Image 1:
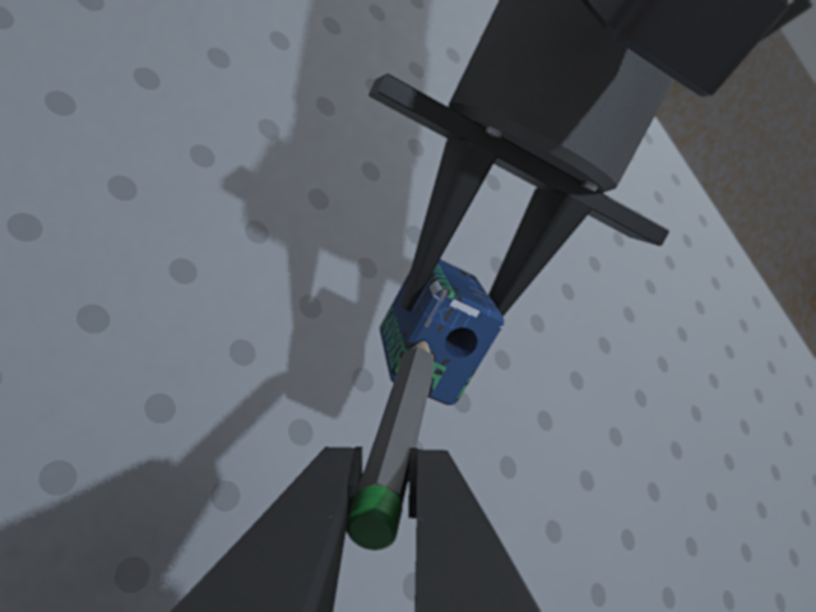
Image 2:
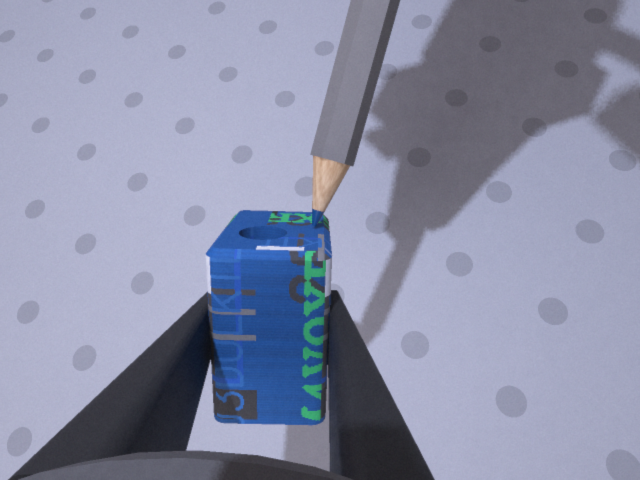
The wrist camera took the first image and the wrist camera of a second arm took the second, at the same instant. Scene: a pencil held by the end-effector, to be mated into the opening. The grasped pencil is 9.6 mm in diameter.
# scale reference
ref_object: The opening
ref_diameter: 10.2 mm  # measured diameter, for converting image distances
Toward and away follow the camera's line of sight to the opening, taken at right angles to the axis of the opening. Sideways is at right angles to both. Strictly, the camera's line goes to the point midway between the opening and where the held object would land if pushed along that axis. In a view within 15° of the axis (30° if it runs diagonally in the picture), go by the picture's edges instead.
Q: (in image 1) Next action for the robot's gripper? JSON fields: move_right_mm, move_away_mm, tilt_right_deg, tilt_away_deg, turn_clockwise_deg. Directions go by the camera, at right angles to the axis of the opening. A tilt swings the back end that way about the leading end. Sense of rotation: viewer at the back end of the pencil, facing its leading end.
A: {"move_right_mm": 10.0, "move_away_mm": 5.6, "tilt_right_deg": 14, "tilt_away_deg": 6, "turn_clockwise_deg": 0}
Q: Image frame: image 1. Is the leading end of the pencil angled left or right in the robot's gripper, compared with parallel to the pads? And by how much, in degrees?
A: 6 degrees right
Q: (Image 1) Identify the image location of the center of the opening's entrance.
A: (461, 342)
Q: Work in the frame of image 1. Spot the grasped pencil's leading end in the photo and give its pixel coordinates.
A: (424, 340)
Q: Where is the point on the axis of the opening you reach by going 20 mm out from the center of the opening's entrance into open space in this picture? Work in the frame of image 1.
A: (475, 373)
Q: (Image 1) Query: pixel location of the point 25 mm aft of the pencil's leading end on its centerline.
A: (413, 379)
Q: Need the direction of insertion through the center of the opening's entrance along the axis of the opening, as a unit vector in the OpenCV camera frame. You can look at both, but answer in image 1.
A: [-0.13, -0.37, 0.92]
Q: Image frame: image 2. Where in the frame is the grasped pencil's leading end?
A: (314, 225)
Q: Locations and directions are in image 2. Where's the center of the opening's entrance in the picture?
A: (263, 232)
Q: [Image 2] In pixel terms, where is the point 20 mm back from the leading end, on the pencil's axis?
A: (338, 135)
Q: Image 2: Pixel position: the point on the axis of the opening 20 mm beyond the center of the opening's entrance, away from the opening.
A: (262, 135)
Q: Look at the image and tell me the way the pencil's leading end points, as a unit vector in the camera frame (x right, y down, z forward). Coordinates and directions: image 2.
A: [-0.26, 0.95, 0.17]
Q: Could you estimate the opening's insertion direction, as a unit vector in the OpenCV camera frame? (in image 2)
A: [-0.03, 0.95, 0.30]
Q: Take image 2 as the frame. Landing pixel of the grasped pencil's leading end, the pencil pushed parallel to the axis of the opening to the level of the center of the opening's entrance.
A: (314, 228)
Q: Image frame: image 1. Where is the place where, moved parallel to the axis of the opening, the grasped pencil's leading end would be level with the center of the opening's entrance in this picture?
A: (424, 339)
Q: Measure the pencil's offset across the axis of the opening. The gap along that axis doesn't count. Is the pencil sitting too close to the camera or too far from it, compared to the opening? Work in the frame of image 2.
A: Too far
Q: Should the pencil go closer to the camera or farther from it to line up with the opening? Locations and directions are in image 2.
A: Closer
